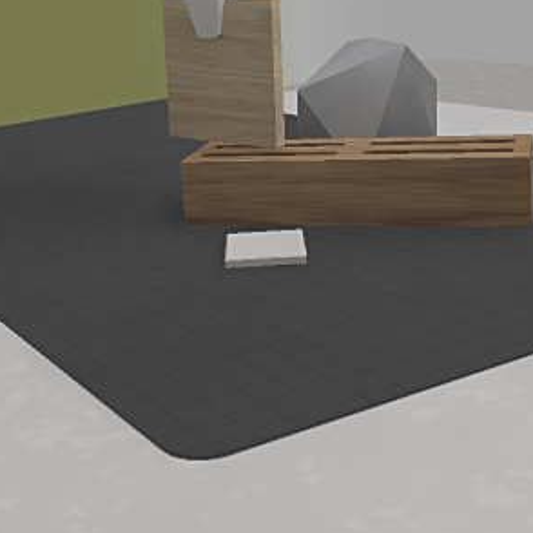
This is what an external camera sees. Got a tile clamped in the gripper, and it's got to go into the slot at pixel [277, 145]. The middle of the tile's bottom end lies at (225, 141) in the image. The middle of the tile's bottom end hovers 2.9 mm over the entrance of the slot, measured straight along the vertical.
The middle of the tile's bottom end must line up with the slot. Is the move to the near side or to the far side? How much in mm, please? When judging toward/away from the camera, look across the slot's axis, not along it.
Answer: Unclear from this view: probably between 10.0 mm to the near side and 7.0 mm to the far side. A closer look or another angle would help.

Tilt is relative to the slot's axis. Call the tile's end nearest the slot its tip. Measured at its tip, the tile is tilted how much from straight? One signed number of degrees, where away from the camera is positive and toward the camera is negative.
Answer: +2°

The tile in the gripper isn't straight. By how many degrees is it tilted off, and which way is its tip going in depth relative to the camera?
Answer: 2°, tip away from the camera

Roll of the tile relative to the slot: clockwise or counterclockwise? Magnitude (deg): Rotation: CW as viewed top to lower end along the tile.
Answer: 19° clockwise
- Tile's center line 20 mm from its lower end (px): (223, 96)
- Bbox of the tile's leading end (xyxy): [169, 134, 285, 148]
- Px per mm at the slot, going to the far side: 0.5
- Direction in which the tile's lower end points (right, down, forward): [0.06, 0.98, 0.21]
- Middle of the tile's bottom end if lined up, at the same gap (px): (277, 138)
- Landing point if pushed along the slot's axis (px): (226, 147)
